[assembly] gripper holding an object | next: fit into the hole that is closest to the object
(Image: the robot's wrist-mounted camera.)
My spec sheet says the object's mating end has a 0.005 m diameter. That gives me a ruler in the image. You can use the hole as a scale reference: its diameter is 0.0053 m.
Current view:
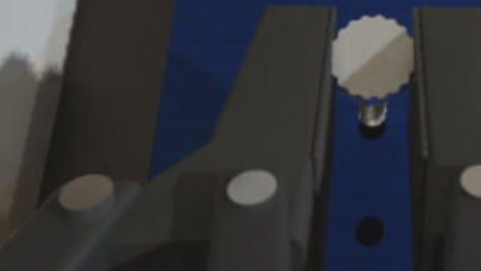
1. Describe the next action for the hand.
It's lined up and straight, so slide it straight in.
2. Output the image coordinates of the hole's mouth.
[372, 126]
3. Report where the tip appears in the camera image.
[372, 112]
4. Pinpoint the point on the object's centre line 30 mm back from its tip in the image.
[373, 65]
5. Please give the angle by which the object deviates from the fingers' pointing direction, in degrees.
51°
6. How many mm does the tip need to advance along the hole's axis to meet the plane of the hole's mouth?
Hard to tell when looking along the axis: about 4 to 21 mm. A look from the side would help.
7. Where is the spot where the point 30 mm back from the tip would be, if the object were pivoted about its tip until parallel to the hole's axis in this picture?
[373, 63]
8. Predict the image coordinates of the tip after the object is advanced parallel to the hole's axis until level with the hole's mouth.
[371, 126]
